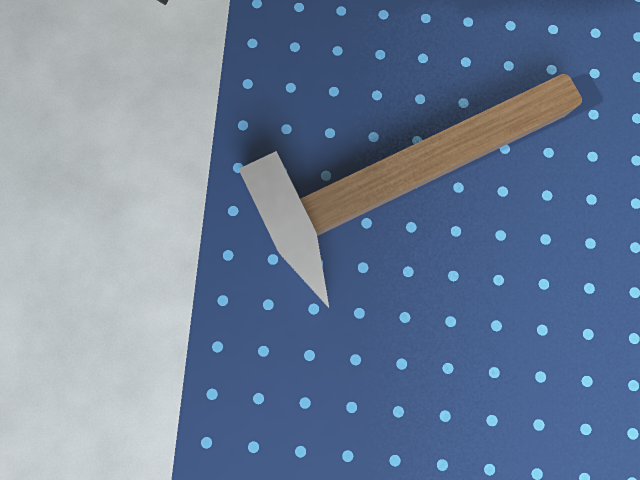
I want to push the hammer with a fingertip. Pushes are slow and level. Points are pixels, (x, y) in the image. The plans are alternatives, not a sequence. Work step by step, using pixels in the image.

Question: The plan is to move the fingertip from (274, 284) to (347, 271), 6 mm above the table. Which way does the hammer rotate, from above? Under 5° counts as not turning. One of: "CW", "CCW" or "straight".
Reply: Center of mass: (304, 213)
Looking along the push, its line passes 38 mm right of the center of mass.
Pushing on the right turns it counterclockwise.
Answer: CCW

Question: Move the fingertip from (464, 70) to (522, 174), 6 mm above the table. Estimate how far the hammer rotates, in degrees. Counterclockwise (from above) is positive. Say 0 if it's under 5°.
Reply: Center of mass: (304, 213)
Looking along the push, its line passes 130 mm left of the center of mass.
Pushing on the left turns it clockwise.
Answer: -24

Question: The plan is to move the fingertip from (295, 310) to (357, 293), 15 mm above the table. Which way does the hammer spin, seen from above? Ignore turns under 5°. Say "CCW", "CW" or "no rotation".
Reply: Center of mass: (304, 213)
Looking along the push, its line passes 53 mm right of the center of mass.
Pushing on the right turns it counterclockwise.
Answer: CCW

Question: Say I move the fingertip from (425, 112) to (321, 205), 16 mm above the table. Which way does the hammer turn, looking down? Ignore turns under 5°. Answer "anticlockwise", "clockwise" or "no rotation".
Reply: Center of mass: (304, 213)
Looking along the push, its line passes 4 mm left of the center of mass.
The fingertip meets that side 74° from head-on, so it slides along it, and the force ends up left of the center of mass.
That turns it clockwise.
Answer: clockwise

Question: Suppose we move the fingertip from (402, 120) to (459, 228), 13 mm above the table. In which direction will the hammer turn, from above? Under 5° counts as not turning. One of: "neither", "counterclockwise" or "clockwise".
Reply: Center of mass: (304, 213)
Looking along the push, its line passes 78 mm left of the center of mass.
Pushing on the left turns it clockwise.
Answer: clockwise

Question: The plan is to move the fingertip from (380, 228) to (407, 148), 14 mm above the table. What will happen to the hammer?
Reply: Center of mass: (304, 213)
Looking along the push, its line passes 45 mm right of the center of mass.
Pushing on the right turns it counterclockwise.
Answer: It slides, and turns counterclockwise by about 20° (seen from above).

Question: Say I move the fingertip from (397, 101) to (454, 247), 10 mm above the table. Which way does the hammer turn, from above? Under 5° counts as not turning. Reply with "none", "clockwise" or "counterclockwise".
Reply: Center of mass: (304, 213)
Looking along the push, its line passes 77 mm left of the center of mass.
Pushing on the left turns it clockwise.
Answer: clockwise
